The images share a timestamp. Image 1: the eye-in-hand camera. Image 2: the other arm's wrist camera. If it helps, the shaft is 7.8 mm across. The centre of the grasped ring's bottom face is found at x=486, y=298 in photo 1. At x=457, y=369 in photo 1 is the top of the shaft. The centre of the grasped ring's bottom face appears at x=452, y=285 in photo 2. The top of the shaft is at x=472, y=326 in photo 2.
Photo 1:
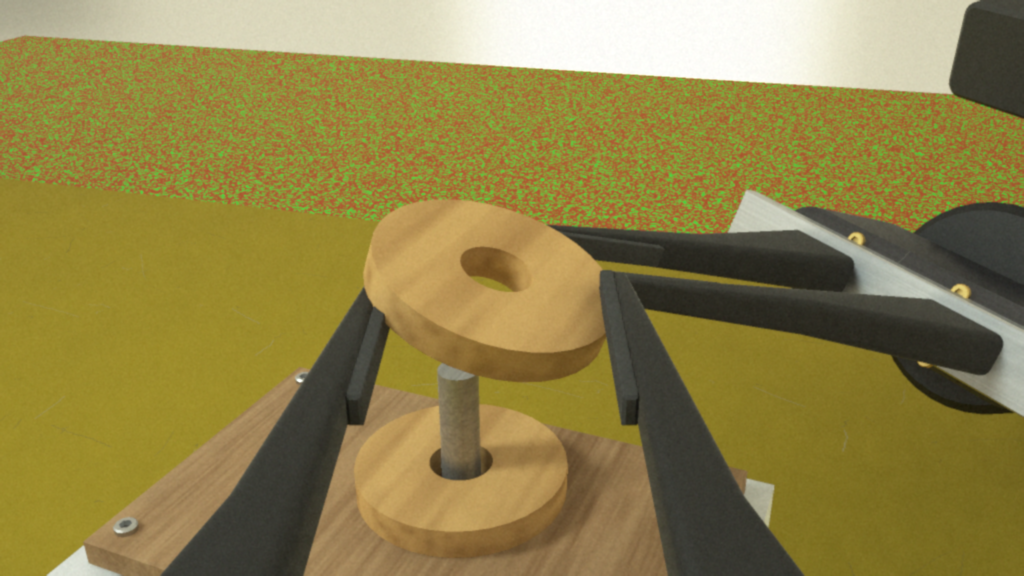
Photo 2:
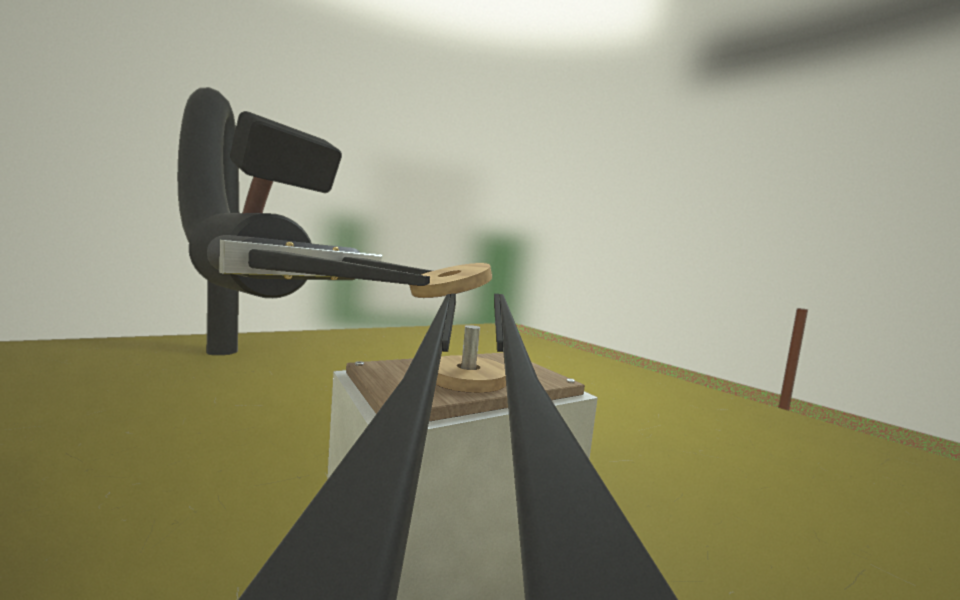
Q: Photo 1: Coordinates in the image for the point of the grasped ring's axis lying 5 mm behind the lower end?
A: x=494, y=275

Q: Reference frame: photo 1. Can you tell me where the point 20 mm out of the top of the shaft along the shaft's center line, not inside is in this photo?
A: x=454, y=273

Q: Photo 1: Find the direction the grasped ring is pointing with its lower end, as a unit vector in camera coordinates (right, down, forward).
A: [-0.29, 0.79, 0.54]

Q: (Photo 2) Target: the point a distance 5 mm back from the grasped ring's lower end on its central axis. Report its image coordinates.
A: x=450, y=276

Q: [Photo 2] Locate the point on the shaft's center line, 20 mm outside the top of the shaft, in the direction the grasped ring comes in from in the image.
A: x=476, y=288

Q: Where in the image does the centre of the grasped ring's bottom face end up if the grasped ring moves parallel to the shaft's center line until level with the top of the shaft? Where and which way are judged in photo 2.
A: x=448, y=324

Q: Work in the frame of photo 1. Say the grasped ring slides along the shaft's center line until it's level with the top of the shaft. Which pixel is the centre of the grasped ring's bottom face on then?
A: x=488, y=400

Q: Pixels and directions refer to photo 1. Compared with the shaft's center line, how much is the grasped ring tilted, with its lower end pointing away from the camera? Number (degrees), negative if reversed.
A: +9

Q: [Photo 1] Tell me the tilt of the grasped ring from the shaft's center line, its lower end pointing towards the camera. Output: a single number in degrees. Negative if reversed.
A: -9

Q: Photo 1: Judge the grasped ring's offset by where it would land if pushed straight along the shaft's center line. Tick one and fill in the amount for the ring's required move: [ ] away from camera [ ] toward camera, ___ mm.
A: Away from camera, 11.3 mm

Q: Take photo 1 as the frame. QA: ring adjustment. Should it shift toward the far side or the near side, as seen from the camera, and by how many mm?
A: Far side, 11.3 mm

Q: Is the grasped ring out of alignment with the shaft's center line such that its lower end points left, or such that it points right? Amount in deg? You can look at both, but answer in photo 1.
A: left, 17°

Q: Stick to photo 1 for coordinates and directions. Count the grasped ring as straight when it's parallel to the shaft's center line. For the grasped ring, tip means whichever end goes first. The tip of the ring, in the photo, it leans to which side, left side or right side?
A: left

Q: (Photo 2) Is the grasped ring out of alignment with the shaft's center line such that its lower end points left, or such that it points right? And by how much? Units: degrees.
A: right, 17°

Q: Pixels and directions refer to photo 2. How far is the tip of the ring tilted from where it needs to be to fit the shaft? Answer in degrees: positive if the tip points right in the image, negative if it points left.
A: +17°
